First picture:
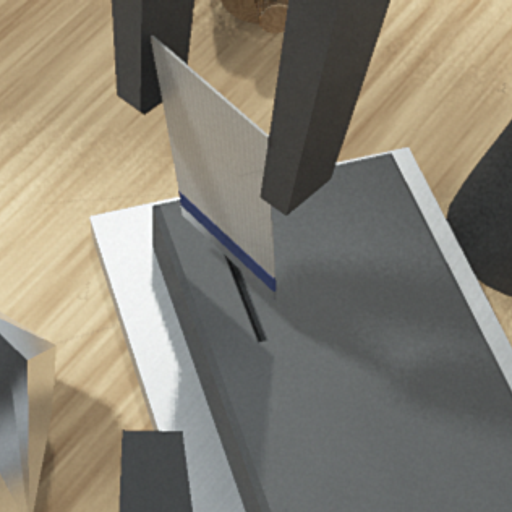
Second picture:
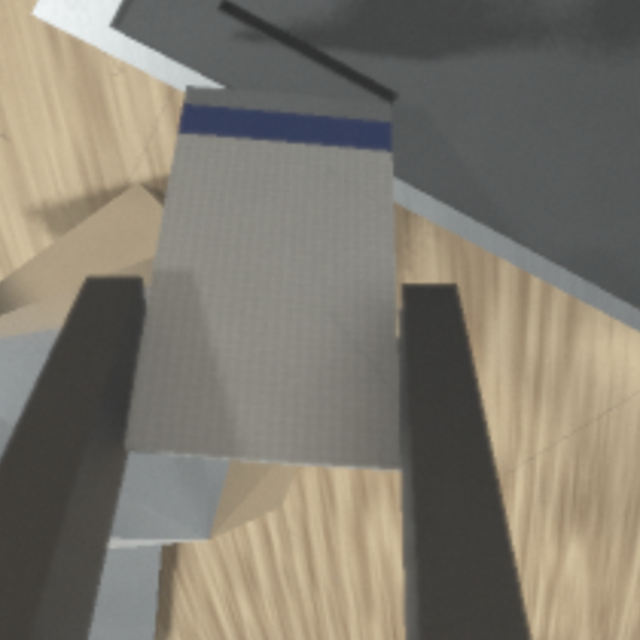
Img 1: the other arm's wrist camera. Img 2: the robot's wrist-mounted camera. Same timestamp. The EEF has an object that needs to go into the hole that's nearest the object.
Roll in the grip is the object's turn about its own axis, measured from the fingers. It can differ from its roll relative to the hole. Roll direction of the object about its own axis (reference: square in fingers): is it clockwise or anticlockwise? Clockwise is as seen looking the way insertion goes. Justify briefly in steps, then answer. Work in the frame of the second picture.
Across its leading end, its midline runs from (190,87) to (386,105)
Square in the fingers, that would run from (190,95) to (387,97)
So it's rolled about 6° clockwise
So: Clockwise
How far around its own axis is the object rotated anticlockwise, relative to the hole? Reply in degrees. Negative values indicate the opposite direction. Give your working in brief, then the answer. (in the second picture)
Across its leading end, its midline runs from (190,87) to (386,105)
Matched to the hole, that would run from (200,55) to (371,135)
So it's rolled about 25° anticlockwise
So: 25
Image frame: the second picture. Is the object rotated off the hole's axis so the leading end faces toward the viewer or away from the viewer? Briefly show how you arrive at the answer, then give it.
If it were straight, the object would be seen about 29° from end-on
It's seen about 39° from end-on
Its tail end leans 39 - 29 = 10° away from the viewer, so its leading end points toward the viewer
So: Toward
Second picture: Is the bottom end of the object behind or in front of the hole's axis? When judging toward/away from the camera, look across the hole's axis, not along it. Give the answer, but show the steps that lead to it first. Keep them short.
The second picture: leading end at (288,96), hole at (310,53)
The first picture: leading end at (228,256), hole at (241,285)
Let g be the gap along the axis, d the offset away from the second picture's camera, and s the offset to the right in the second picture
s ≈ -2.4 mm
In the second picture it looks 6.3 mm out along the axis: 0.44 g + 0.9 d + 0.02 s = 6.3
In the first picture it looks 5.7 mm out along the axis: 0.58 g - 0.6 d - 0.55 s = 5.7
Solving: g = 9.9 mm, d = 2.2 mm
So: Behind
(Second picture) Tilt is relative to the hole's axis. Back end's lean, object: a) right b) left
a
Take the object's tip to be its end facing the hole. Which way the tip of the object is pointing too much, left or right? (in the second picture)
It points too much to the left.
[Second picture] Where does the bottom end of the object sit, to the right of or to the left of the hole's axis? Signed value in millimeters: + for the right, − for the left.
-2.4
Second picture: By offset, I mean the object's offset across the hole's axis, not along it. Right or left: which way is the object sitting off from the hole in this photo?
left
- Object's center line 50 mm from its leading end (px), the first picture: (212,116)
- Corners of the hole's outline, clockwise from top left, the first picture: (216,233), (224,231), (266,339), (258,341)
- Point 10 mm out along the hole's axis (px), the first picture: (244,257)
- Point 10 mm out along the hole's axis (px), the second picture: (307,84)
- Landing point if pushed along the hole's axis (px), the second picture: (292,64)
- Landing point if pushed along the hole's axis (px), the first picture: (225,283)
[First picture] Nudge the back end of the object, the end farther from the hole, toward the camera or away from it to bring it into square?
Away from it
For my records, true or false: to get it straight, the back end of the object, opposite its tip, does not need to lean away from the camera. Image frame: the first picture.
False
